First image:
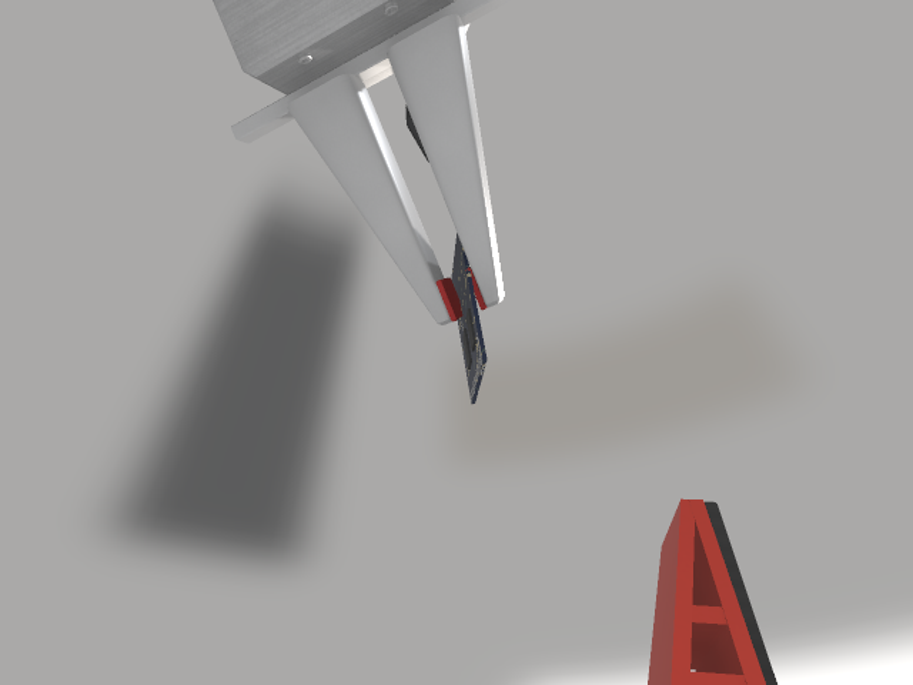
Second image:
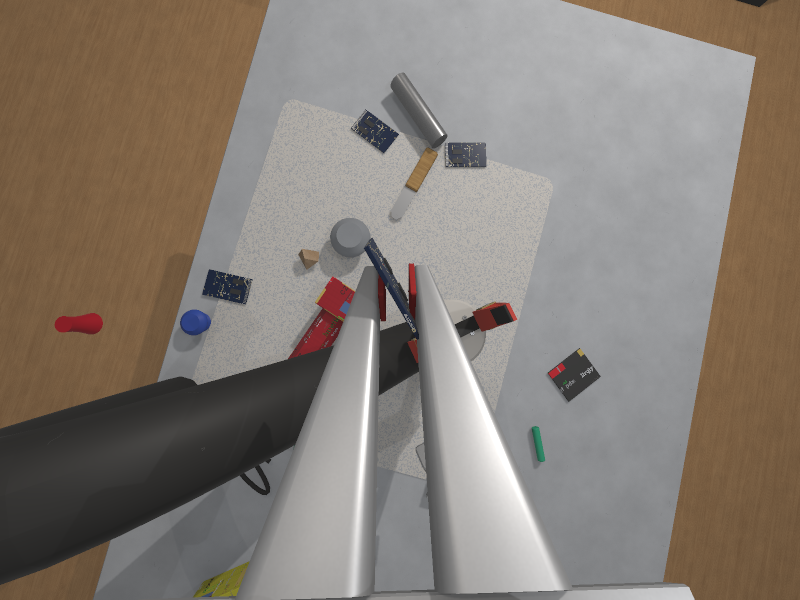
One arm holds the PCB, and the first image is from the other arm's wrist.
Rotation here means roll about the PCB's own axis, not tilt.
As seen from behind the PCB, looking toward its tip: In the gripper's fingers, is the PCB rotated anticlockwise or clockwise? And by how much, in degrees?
28° anticlockwise
